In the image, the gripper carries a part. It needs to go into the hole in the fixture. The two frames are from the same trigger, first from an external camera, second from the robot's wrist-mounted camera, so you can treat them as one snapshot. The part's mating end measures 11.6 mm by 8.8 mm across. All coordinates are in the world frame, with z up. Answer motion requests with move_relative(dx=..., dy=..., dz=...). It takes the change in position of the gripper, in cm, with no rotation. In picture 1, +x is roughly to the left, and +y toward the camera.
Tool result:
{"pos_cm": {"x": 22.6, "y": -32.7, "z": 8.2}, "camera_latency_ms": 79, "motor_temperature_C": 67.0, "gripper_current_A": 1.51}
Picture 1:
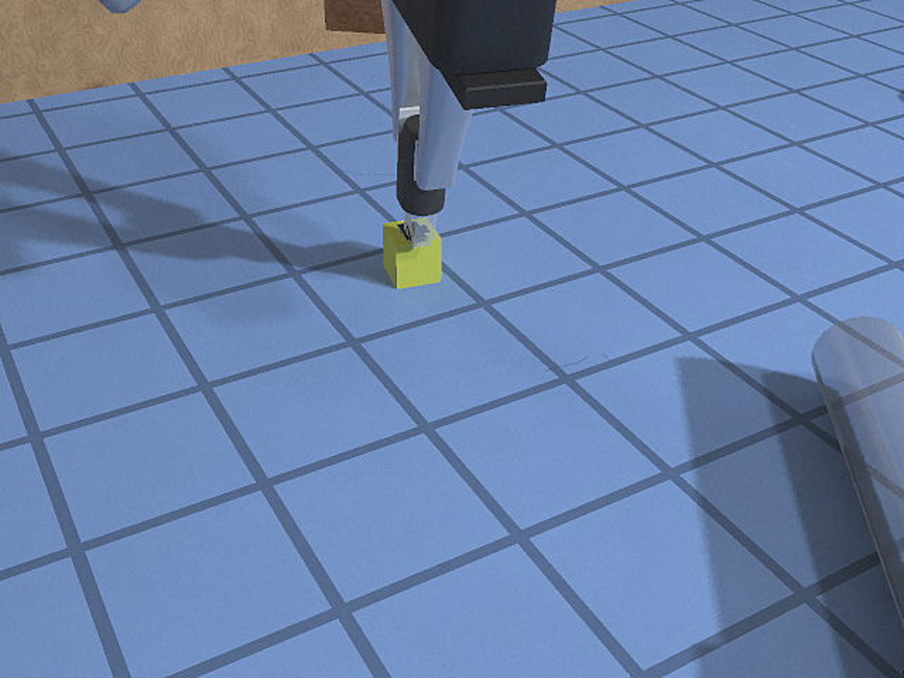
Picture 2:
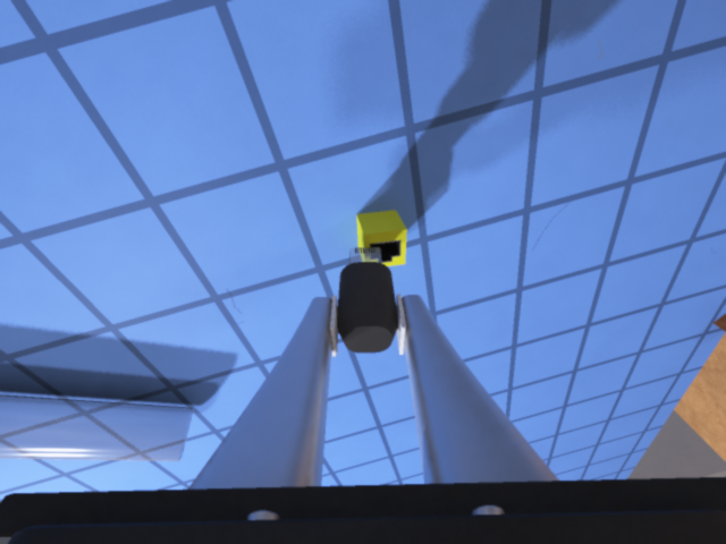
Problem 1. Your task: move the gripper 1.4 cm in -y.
move_relative(dx=0.0, dy=-1.4, dz=0.0)

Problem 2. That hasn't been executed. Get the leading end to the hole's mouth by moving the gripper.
move_relative(dx=0.3, dy=-0.8, dz=-0.2)
